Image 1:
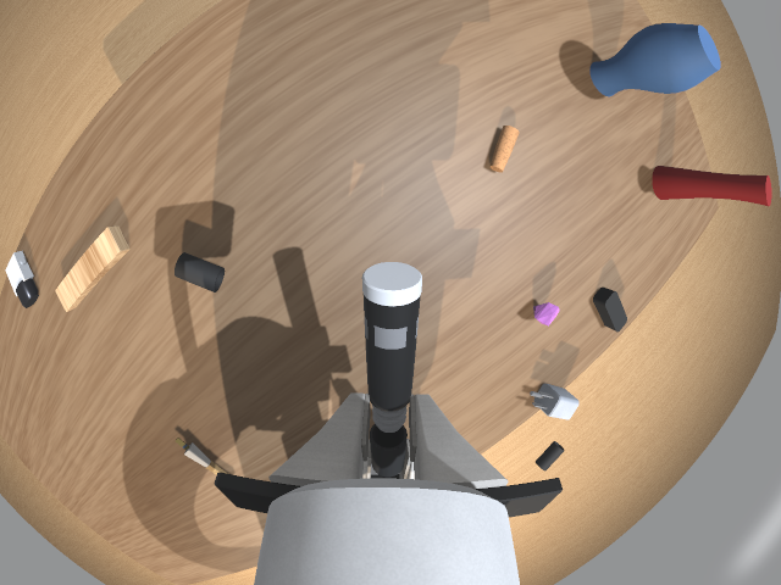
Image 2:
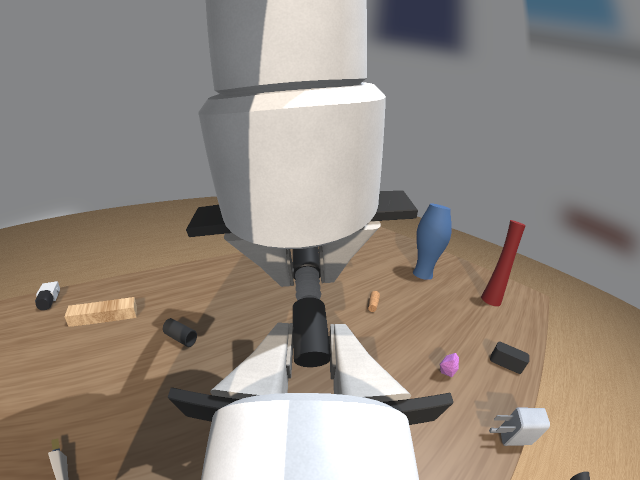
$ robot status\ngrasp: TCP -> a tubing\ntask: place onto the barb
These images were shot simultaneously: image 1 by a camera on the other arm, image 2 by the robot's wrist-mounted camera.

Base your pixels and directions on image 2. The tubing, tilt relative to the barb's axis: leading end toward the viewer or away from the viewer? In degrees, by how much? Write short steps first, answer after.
Leading end at (308,307)
30 mm back along its center line: (312,352)
If it were straight, that would be at (312,352)
The difference has a component of 0.0 px toward the viewer
At about 0.84 px/mm, that's 0.0 / 0.84 = 0.0 mm
Its rear end leans asin(0.0 / 30) = 0° that way
Answer: 0°
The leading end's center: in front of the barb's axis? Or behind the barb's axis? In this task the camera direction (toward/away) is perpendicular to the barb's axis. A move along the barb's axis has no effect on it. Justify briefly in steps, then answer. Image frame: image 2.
Image 2: leading end at (308,307), barb at (308,301)
Image 1: leading end at (388,433), barb at (389,422)
Let g be the gap along the axis, d the offset away from image 2's camera, and s the offset to the right in image 2
s ≈ -0.4 mm
In image 2 it looks 3.3 mm out along the axis: 0.79 g + 0.61 d = 3.3
In image 1 it looks 6.1 mm out along the axis: 0.55 g - 0.83 d - 0.02 s = 6.1
Solving: g = 6.5 mm, d = -3.0 mm
Answer: In front
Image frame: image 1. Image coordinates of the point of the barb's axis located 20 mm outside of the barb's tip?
(388,441)
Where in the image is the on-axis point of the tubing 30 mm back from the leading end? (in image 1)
(388,459)
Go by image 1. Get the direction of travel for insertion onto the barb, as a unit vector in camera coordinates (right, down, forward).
[0.03, -0.83, -0.56]
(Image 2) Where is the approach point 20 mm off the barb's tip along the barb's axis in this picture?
(311,329)
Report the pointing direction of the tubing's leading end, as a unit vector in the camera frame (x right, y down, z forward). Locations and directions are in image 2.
[-0.10, -0.64, 0.76]
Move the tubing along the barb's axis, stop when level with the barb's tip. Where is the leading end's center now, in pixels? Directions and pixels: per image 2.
(308,298)
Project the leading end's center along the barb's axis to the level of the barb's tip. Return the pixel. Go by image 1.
(388,427)
